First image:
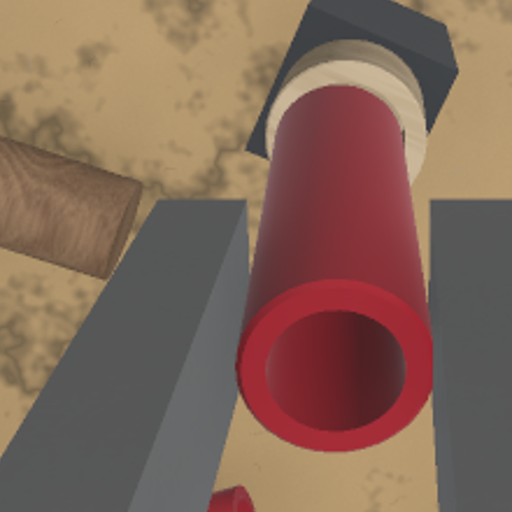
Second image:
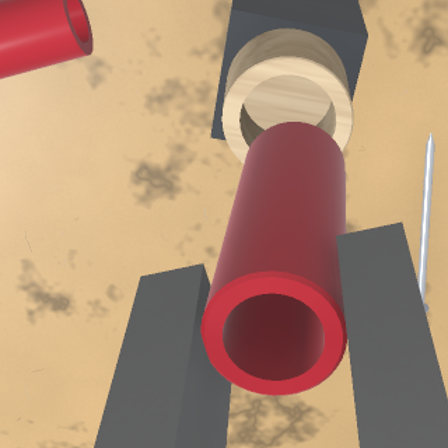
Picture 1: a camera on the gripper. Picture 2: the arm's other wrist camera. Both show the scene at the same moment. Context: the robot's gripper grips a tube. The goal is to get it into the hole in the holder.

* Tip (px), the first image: [338, 145]
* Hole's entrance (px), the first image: [345, 140]
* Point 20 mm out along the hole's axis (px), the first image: [340, 174]
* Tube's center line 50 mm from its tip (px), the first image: [337, 296]
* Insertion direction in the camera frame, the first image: [0.00, -0.24, 0.97]
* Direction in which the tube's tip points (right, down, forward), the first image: [-0.05, -0.32, 0.95]
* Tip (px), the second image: [294, 170]
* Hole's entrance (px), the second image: [287, 121]
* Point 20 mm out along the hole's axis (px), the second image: [289, 158]
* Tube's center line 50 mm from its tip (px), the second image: [280, 284]
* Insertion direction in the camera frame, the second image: [-0.01, -0.52, 0.85]
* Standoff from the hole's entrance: 17.2 mm
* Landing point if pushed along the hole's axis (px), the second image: [293, 137]
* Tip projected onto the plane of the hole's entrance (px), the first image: [343, 118]
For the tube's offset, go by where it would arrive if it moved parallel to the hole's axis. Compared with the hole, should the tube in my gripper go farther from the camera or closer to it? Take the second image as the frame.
It should go closer to the camera.
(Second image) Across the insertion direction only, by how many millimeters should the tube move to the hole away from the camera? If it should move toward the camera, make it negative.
-3.9 mm
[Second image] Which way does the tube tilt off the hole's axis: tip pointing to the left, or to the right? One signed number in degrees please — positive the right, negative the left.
4
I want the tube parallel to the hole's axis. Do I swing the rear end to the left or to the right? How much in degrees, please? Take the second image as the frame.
Right, 4°
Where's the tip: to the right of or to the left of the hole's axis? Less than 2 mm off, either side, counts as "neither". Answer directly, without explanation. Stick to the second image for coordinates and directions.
neither
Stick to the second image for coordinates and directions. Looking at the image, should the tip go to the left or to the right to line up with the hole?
Left
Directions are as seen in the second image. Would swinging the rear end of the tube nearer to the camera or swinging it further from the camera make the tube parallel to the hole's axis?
Further
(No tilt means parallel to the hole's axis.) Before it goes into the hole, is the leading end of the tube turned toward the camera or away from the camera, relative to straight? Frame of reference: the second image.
away
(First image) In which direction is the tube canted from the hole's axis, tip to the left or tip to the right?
Left
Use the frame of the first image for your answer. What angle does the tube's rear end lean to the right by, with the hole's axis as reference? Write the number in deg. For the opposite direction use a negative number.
4
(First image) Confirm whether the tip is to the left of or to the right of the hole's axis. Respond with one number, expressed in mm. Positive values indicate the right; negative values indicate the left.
-1.0
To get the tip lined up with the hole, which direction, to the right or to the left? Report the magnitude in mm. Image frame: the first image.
Right, 1.0 mm
